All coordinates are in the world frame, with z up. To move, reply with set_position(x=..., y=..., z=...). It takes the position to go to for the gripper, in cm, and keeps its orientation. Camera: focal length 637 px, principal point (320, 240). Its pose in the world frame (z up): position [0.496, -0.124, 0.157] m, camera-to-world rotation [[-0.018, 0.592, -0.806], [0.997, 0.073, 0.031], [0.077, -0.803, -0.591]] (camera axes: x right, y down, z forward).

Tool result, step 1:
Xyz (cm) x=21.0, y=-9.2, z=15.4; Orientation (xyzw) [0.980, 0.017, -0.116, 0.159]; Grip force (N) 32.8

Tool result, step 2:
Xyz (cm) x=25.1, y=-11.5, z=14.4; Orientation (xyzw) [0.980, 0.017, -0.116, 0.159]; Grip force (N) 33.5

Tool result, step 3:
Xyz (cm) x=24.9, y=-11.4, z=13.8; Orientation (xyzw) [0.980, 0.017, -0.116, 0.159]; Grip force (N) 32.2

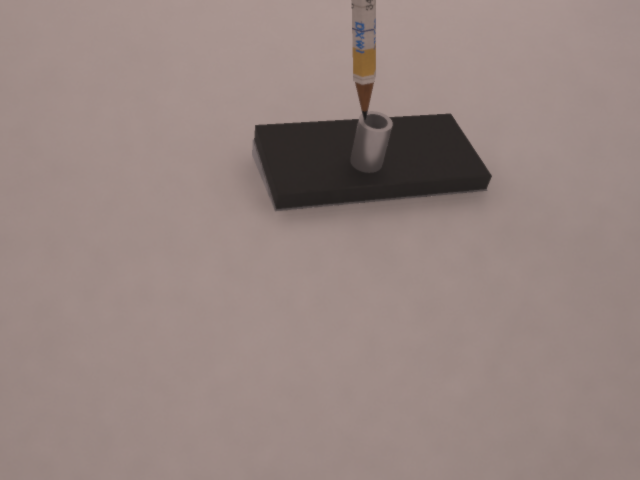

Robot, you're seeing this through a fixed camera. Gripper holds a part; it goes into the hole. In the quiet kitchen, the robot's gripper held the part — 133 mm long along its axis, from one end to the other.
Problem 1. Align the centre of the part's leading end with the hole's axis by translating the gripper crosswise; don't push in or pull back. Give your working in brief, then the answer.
Now at x=24.9, y=-11.4, z=13.8
Move by x=0.0, y=0.5, z=0.0
x: 24.9 + 0.0 = 24.9
y: -11.4 + 0.5 = -10.9
z: 13.8 + 0.0 = 13.8
Answer: set_position(x=24.9, y=-10.9, z=13.8)
